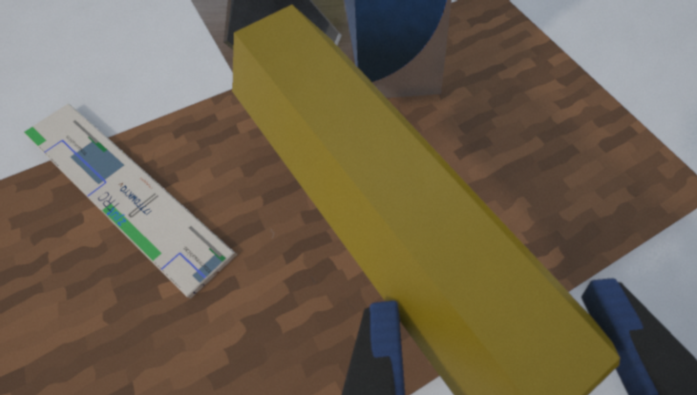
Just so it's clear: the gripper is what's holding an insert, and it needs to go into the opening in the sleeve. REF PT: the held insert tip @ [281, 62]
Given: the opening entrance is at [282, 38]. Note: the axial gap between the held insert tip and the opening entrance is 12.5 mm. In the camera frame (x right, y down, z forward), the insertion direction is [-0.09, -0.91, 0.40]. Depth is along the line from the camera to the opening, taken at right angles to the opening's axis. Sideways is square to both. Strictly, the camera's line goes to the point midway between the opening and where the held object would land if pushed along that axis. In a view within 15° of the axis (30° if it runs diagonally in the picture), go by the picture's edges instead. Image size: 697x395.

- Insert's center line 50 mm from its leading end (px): [359, 155]
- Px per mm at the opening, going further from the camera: 2.3
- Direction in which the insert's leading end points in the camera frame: [-0.60, -0.74, 0.30]
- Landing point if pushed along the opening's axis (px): [283, 38]

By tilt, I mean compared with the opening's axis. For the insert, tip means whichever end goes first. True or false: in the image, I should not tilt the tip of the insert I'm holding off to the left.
True

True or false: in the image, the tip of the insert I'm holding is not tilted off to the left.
False

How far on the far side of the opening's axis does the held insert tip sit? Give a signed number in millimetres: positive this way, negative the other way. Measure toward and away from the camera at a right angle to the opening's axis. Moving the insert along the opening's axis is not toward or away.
-0.4

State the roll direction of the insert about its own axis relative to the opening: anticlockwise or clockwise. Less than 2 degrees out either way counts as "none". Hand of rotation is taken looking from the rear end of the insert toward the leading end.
none

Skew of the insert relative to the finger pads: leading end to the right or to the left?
Left

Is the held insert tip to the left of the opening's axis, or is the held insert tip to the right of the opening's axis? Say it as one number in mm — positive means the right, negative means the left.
0.2
